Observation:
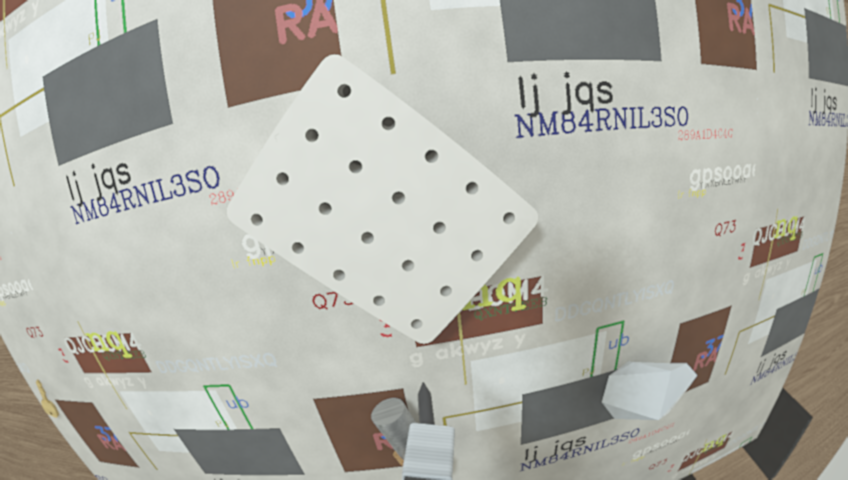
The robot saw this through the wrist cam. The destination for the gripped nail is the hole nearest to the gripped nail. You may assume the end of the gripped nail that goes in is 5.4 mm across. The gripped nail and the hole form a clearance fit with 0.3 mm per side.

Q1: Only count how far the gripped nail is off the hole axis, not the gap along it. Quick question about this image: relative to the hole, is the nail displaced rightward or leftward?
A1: It's displaced leftward.

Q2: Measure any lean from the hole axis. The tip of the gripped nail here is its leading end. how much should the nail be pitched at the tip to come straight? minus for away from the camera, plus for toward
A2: +4°
